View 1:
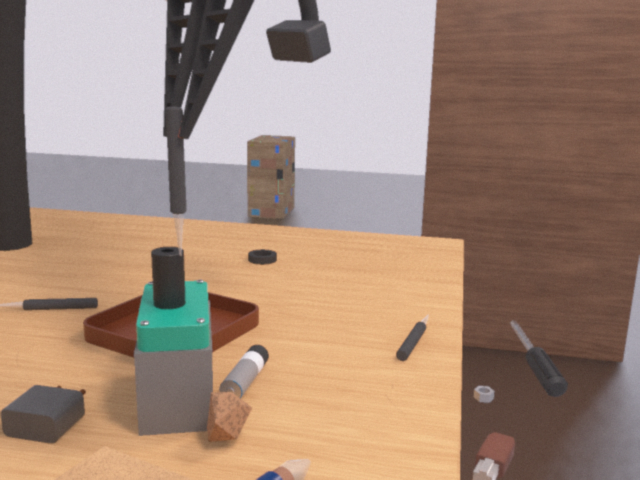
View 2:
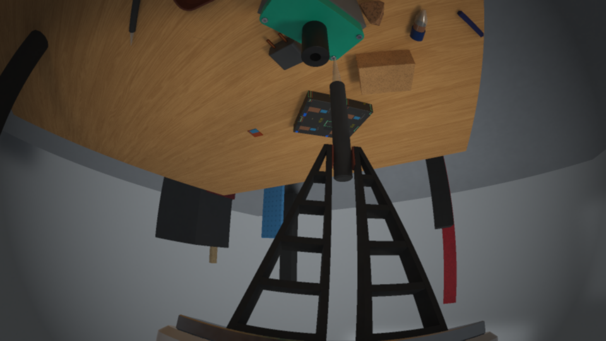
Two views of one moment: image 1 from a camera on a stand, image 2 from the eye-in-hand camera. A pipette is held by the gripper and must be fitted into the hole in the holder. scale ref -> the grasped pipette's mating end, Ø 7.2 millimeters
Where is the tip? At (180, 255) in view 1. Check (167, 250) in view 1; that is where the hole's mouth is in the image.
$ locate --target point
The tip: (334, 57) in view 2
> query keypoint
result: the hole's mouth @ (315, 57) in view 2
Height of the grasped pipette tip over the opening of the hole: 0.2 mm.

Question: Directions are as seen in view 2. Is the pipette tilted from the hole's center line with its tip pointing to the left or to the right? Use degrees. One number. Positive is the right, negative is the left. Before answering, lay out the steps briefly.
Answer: Tip at (334, 57)
50 mm back along its center line: (339, 107)
If it were straight, that would be at (339, 107)
The difference has a component of 0.3 px to the left
At about 1.53 px/mm, that's 0.3 / 1.53 = 0.2 mm
Its tail end leans asin(0.2 / 50) = 0° that way
So: 0
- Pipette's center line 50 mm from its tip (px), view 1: (177, 182)
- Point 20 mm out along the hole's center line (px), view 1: (166, 222)
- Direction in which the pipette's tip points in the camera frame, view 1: [-0.02, 0.96, 0.28]
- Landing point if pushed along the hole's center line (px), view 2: (334, 57)
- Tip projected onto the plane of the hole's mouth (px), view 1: (180, 255)
